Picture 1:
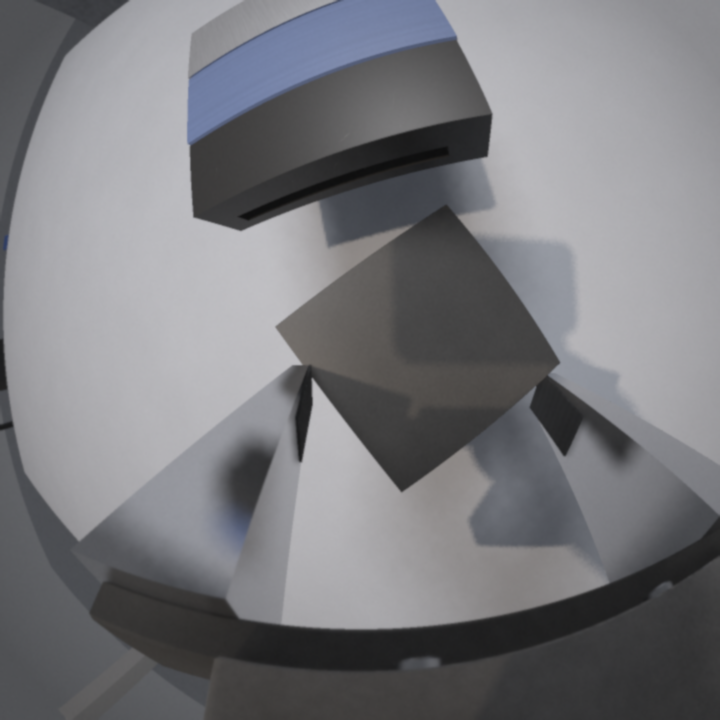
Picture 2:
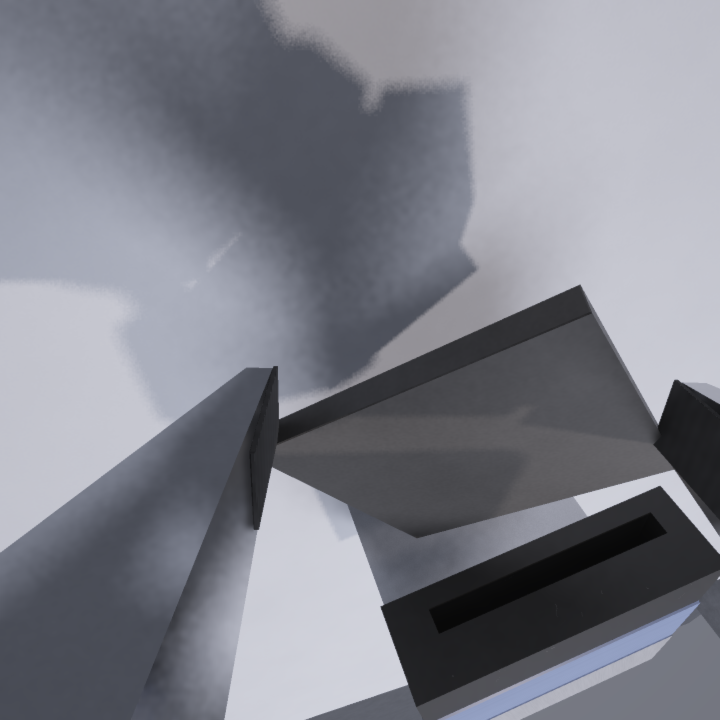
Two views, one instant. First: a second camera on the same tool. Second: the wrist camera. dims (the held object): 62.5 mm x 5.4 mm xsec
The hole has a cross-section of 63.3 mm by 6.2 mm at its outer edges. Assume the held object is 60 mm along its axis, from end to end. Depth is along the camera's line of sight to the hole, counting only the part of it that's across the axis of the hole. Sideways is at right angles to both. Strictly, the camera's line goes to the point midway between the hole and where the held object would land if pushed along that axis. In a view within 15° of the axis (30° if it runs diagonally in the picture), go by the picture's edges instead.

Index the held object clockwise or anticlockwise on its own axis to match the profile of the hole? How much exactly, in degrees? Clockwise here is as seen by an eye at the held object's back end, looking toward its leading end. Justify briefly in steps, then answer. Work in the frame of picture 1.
Across its leading end, its midline runs from (277, 327) to (444, 207)
Matched to the hole, that would run from (289, 327) to (447, 195)
So it's rolled about 19° clockwise
Answer: anticlockwise, 19 degrees

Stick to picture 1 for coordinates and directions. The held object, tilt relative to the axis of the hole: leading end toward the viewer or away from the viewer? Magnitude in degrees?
away, 4 degrees

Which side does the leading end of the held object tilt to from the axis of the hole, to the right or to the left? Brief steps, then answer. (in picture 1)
Leading end at (363, 262)
50 mm back along its center line: (466, 400)
If it were straight, that would be at (396, 429)
The difference has a component of 73.3 px to the right
At about 3.36 px/mm, that's 73.3 / 3.36 = 21.8 mm
Its back end leans asin(21.8 / 50) = 26° that way, so its leading end points to the left
Answer: left

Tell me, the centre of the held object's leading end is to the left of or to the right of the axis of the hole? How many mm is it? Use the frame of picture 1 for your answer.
right, 3.0 mm

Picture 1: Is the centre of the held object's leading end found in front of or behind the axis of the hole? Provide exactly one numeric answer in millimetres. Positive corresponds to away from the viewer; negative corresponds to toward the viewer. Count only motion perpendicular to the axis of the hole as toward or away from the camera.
+9.5

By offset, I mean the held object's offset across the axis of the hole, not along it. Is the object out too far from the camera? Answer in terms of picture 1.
Yes

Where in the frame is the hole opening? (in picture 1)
(335, 182)

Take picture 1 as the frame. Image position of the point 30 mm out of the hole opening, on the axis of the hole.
(357, 285)

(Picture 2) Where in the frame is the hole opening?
(548, 570)

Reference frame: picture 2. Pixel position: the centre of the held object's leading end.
(530, 496)

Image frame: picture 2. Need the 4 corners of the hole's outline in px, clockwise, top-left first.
(428, 608), (650, 512), (667, 533), (438, 634)

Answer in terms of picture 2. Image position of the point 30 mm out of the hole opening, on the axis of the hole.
(559, 518)

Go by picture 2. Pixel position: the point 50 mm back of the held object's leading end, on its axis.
(421, 408)

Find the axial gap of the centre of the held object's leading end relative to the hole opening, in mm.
22.5 mm

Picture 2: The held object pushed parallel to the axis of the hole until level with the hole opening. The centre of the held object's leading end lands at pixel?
(526, 536)

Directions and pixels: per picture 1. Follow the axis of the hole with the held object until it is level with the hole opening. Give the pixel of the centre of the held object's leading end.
(348, 193)

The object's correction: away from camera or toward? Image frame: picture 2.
Toward the camera.

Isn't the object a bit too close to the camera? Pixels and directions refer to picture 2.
No
